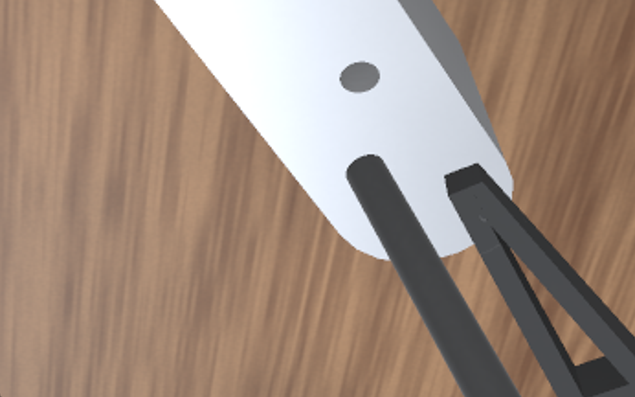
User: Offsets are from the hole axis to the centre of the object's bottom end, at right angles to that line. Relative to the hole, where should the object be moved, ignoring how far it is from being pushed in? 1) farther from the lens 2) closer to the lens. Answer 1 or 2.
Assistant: 1
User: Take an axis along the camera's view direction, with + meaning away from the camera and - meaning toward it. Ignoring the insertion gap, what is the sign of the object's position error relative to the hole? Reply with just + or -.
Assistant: -
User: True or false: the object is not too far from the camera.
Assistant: True
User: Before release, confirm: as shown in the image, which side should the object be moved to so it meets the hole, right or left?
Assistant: Right
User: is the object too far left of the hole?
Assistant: yes
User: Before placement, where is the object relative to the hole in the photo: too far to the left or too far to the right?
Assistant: It's too far to the left.
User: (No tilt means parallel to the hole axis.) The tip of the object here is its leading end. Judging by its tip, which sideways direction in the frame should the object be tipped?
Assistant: Right
